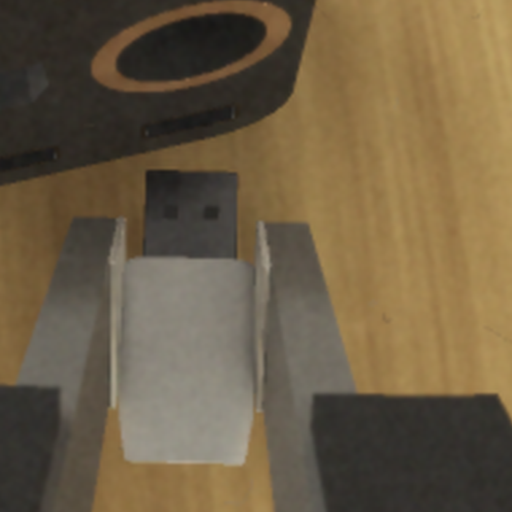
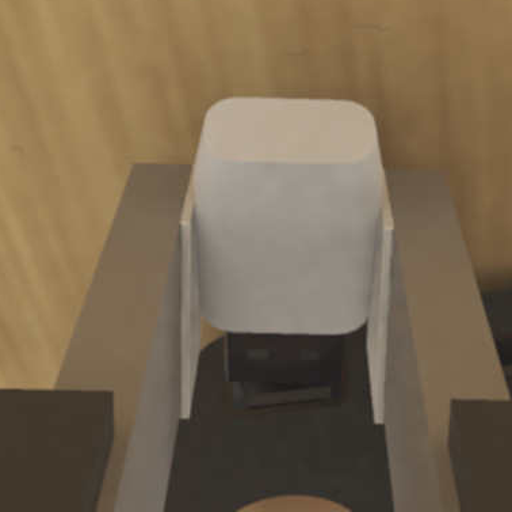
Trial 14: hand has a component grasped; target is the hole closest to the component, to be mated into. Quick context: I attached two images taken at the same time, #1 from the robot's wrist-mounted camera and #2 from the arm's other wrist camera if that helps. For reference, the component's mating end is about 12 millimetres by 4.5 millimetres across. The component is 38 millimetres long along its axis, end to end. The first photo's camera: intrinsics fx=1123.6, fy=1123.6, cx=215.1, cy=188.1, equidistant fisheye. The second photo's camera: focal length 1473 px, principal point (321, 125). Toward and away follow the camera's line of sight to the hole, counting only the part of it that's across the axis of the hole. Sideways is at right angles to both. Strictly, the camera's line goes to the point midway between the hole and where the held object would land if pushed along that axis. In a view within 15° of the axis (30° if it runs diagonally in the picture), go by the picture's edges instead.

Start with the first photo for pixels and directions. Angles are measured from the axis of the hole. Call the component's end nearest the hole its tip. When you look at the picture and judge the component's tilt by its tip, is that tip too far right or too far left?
The tip is too far right.

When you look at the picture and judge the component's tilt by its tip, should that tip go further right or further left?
The tip should go further left.

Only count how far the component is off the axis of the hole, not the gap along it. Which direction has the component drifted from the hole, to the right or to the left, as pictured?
It has drifted to the left.

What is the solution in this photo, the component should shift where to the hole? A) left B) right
B

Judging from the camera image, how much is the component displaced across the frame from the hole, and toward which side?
1.6 mm toward the left

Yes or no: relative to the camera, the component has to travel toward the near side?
No
